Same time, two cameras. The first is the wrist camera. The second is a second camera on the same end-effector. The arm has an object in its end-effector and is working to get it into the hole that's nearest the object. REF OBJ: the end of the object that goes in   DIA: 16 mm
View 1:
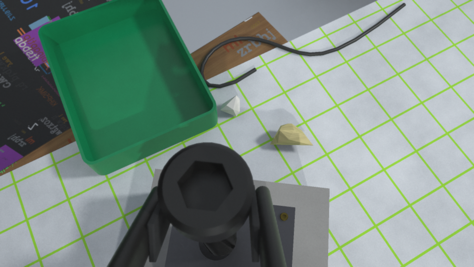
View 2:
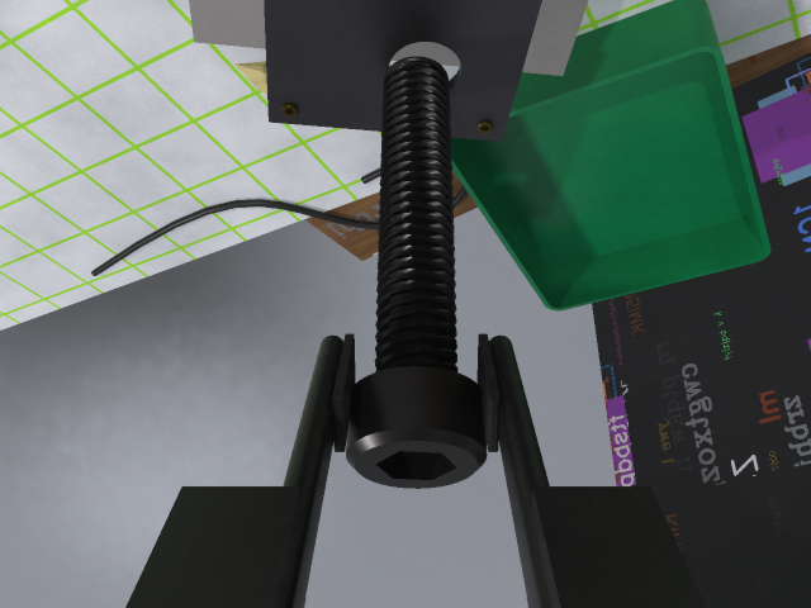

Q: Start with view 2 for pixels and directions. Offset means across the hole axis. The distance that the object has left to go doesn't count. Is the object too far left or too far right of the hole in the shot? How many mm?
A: Left, 2.1 mm
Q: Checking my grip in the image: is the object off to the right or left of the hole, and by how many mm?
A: Left, 2.1 mm
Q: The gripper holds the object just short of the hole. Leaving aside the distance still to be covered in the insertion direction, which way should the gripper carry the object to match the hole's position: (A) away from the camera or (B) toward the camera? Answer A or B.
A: B
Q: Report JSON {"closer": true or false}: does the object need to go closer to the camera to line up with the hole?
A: {"closer": true}
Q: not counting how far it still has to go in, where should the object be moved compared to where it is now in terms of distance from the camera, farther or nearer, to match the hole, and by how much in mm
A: nearer, 0.7 mm
